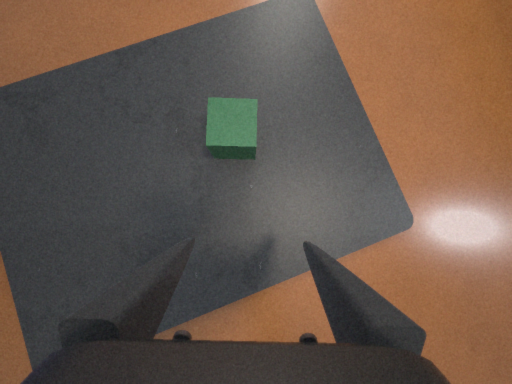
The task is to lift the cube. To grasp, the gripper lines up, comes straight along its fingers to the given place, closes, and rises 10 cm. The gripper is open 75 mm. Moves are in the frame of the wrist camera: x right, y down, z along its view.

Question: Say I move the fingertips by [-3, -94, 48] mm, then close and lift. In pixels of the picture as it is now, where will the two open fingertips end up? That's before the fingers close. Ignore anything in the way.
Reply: [206, 126] and [288, 129]

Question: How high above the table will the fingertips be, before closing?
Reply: 26 mm

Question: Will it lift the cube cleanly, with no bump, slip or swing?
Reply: Yes
